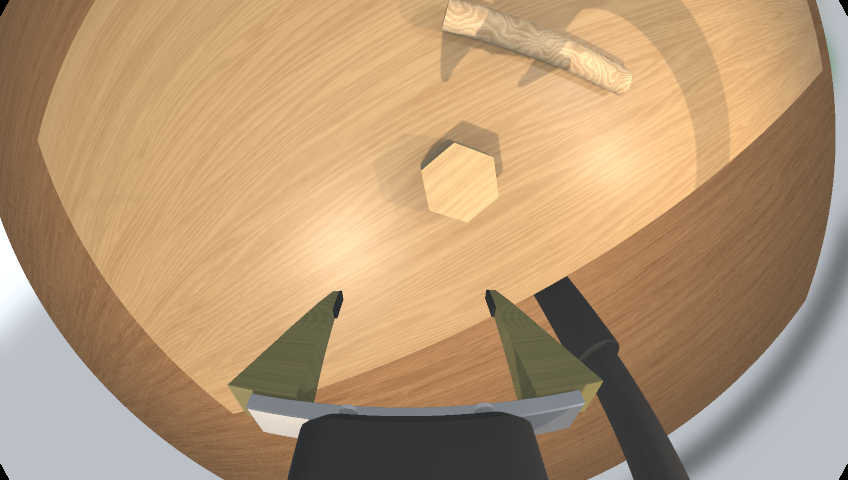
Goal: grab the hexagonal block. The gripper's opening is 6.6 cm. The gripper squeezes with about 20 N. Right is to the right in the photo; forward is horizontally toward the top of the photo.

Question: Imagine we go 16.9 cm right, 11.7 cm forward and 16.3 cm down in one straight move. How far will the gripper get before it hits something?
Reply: All the way
